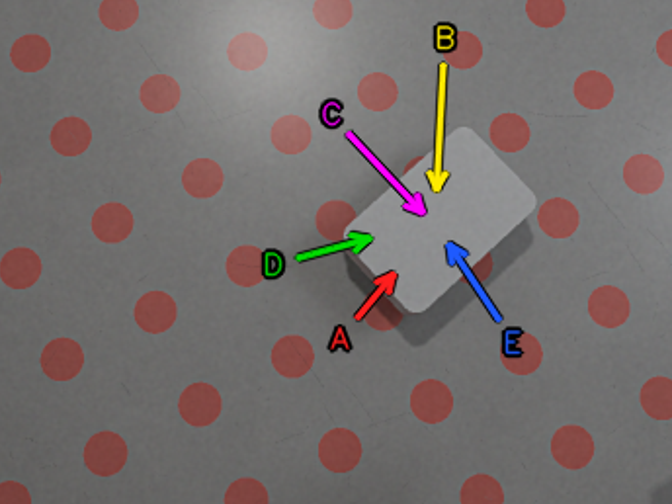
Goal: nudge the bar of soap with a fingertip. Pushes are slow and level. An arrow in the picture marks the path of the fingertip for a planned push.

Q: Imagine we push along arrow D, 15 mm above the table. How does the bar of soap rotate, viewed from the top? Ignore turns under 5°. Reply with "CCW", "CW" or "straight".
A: straight
